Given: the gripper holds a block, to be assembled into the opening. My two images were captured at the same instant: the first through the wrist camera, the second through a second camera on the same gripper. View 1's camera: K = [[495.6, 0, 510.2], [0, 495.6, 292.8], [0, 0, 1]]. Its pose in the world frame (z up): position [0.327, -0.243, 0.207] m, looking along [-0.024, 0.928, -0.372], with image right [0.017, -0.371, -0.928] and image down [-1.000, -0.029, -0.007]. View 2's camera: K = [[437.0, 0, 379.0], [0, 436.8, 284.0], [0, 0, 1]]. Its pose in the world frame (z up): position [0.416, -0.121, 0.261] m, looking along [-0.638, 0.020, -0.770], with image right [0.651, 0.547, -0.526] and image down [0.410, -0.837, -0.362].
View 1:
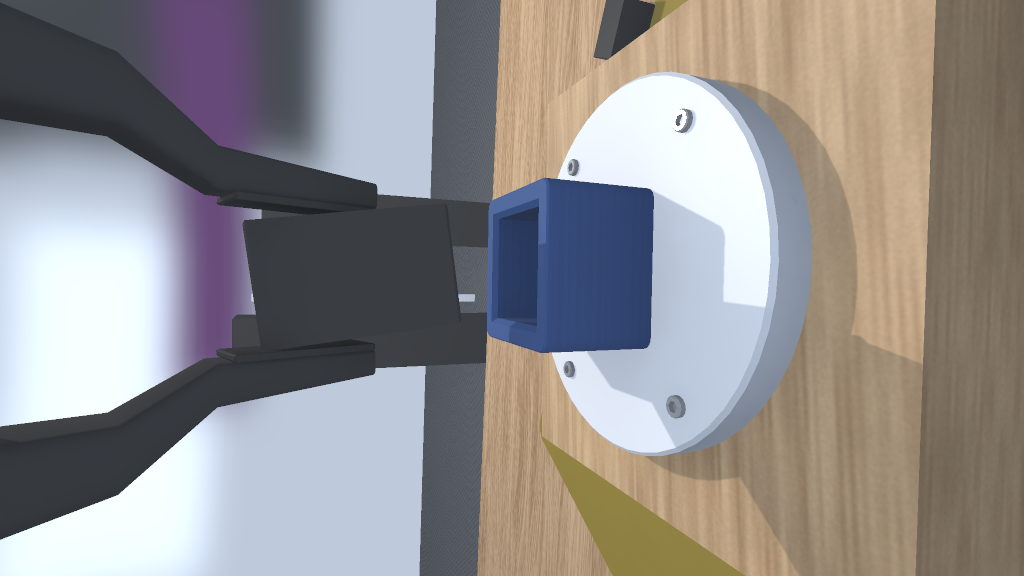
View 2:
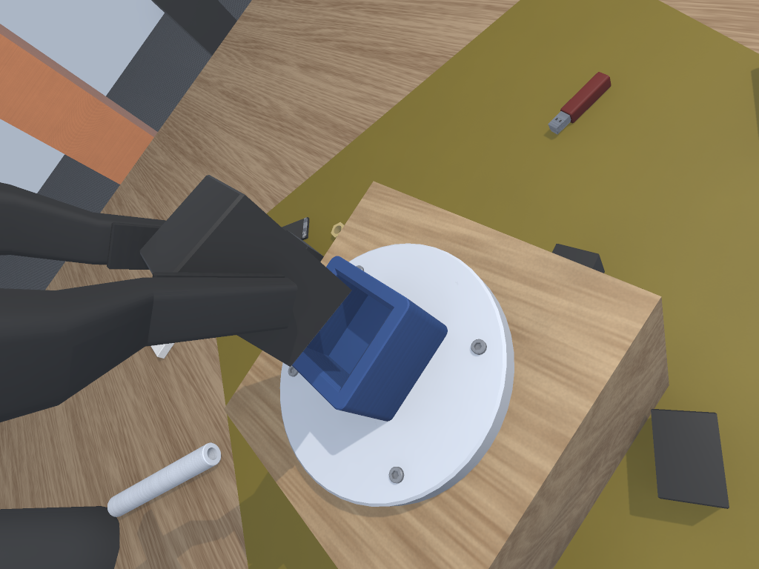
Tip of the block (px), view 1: (447, 264)
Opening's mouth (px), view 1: (512, 267)
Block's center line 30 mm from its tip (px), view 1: (303, 281)
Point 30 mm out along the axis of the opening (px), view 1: (380, 263)
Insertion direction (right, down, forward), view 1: [0.93, 0.01, 0.37]
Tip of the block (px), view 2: (301, 310)
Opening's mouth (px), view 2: (336, 326)
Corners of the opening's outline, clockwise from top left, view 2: (334, 272), (389, 308), (338, 386), (290, 341)
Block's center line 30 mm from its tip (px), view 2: (212, 244)
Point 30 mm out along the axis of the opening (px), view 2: (261, 290)
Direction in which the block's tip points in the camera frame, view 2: [0.53, 0.52, 0.66]
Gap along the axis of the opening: 15.5 mm
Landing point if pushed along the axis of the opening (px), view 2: (336, 326)
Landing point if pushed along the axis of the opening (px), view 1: (512, 266)
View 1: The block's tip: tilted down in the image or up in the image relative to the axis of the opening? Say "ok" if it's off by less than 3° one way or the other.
Up
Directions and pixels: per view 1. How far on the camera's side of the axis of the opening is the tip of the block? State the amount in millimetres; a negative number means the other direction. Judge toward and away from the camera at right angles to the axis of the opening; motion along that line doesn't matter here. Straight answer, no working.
0.2
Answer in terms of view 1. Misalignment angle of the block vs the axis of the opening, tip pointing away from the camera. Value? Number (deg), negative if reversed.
-7
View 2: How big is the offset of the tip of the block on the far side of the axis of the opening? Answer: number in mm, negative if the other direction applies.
-0.1
